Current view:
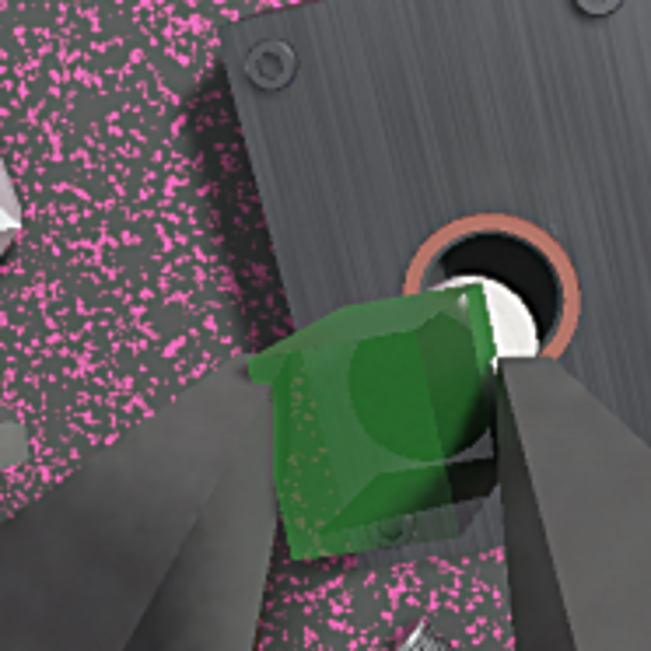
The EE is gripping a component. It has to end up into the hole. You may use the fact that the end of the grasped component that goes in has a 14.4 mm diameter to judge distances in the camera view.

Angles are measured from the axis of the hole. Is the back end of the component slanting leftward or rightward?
It slants leftward.

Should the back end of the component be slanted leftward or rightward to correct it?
It should be slanted rightward.

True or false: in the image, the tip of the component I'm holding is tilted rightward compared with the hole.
True

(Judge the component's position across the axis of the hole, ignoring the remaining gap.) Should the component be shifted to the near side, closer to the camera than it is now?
Yes

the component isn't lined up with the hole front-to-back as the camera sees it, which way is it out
back, away from the camera

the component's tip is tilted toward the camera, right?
no

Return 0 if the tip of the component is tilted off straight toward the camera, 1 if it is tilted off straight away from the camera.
1

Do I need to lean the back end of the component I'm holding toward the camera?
No.

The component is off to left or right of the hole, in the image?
Left
